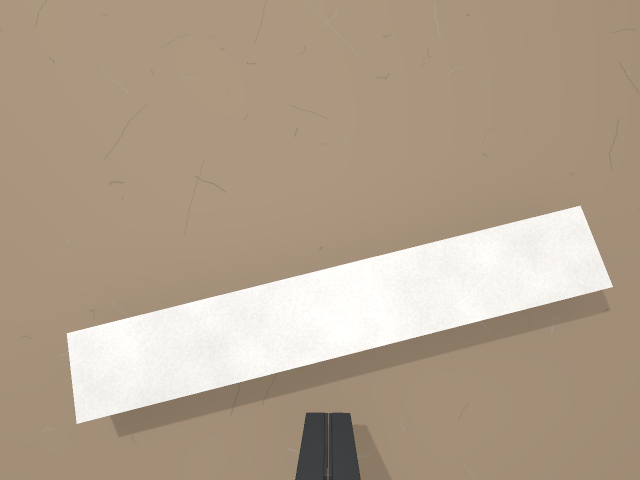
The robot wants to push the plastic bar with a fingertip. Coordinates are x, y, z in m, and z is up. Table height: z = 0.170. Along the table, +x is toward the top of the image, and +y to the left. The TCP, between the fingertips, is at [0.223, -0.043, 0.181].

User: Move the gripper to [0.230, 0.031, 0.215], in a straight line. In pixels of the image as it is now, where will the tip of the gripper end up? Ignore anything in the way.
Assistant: [59, 439]

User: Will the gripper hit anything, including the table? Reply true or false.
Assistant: false

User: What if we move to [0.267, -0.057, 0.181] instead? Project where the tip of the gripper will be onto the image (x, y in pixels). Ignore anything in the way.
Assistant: [366, 307]

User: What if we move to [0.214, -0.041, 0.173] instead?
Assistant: [325, 455]

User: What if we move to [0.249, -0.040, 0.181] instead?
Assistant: [321, 359]
